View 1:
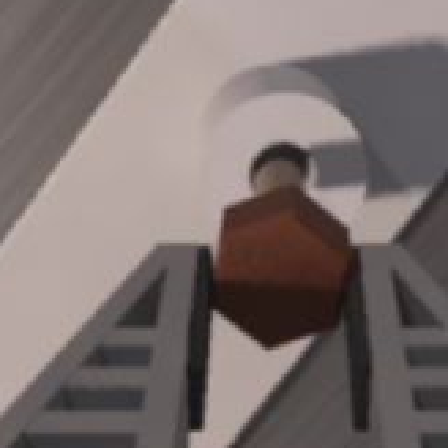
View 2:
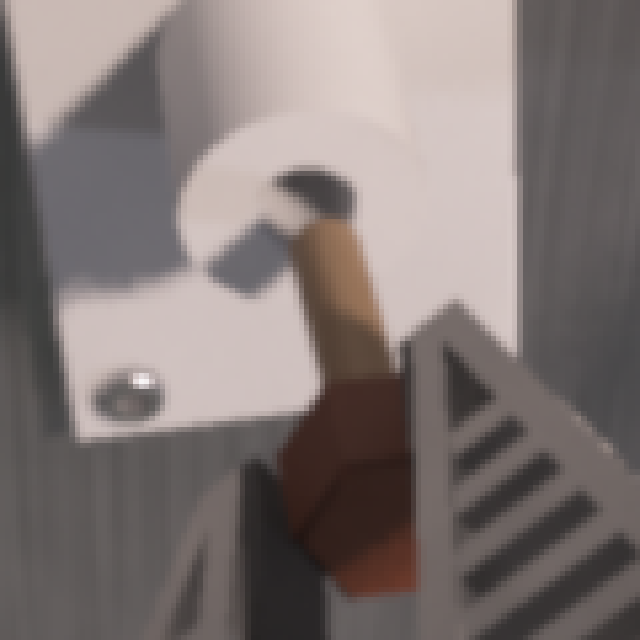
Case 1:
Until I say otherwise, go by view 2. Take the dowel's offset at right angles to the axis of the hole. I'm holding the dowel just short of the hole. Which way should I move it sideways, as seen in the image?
Left.

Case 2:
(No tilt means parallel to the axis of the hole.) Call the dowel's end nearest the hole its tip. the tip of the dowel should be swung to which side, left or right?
right

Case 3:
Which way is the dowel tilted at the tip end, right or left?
Left

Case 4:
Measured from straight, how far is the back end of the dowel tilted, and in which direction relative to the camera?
4.5°, toward the camera

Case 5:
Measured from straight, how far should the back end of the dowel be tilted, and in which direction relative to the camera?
4.5°, away from the camera
